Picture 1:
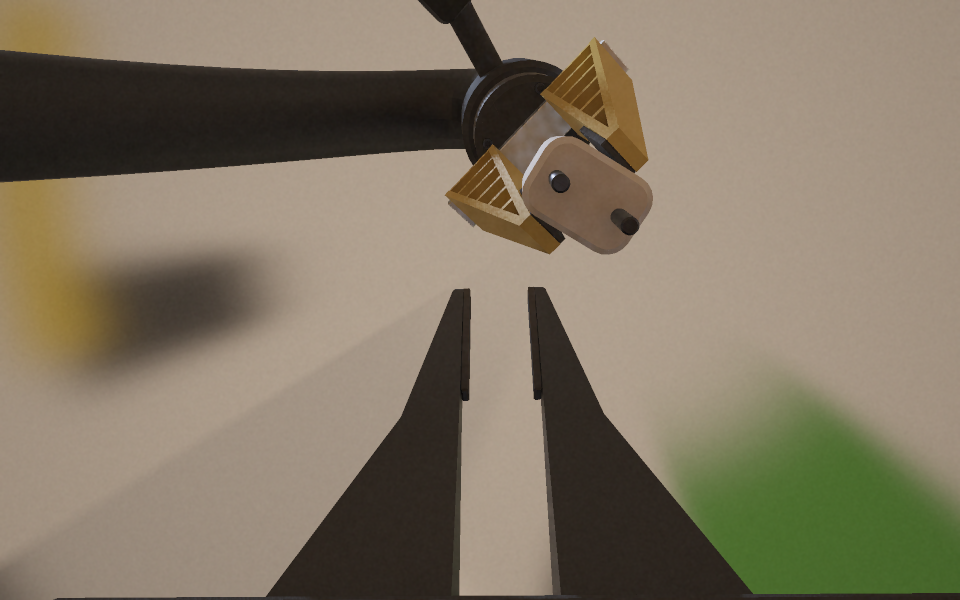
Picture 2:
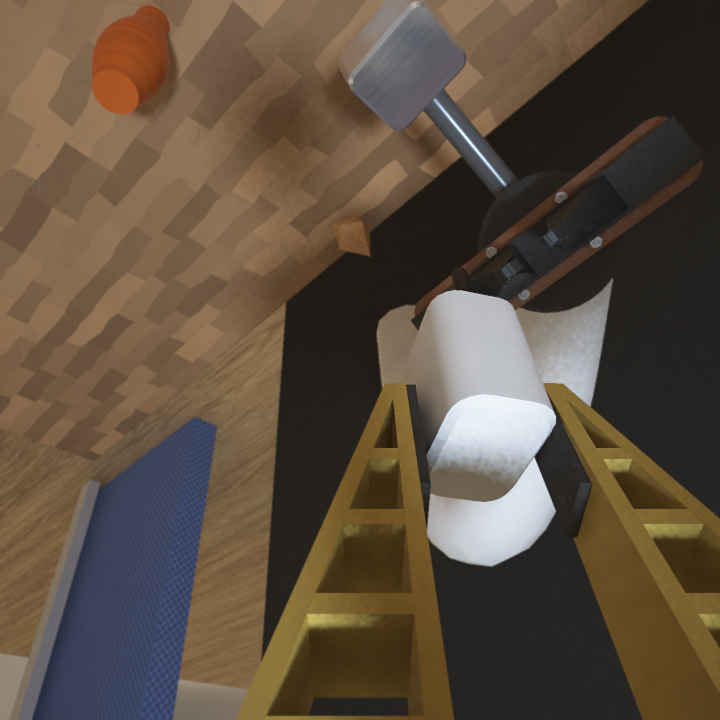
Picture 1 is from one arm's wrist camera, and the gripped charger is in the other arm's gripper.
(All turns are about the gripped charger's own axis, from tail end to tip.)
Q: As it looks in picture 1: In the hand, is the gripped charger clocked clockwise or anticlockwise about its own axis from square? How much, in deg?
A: 14° anticlockwise
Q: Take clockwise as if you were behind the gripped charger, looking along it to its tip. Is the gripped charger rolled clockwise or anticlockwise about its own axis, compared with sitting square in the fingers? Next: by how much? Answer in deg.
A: 14° clockwise
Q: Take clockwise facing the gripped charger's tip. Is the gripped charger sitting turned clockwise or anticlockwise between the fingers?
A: anticlockwise
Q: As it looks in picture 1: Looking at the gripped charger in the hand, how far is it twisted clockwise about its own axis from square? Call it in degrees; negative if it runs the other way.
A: -14
